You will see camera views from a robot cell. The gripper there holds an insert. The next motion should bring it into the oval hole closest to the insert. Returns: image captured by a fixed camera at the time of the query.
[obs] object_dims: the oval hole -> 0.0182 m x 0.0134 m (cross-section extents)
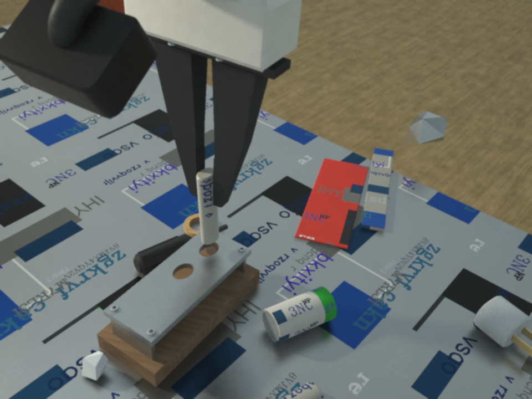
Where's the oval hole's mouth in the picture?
[209, 249]

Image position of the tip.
[210, 238]

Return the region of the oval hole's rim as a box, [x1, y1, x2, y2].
[199, 241, 219, 256]

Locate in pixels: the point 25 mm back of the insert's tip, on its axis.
[208, 213]

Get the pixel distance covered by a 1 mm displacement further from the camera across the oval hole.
0.9

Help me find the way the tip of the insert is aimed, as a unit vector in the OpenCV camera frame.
[0.00, 0.79, 0.61]

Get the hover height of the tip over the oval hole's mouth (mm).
11.5

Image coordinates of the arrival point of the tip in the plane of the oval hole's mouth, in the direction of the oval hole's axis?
[210, 249]

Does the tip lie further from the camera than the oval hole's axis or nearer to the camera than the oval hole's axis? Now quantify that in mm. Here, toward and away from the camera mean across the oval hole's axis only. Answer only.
0.9 mm nearer

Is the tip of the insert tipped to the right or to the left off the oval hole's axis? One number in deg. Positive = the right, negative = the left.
2

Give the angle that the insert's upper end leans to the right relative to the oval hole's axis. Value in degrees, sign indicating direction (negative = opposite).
-2
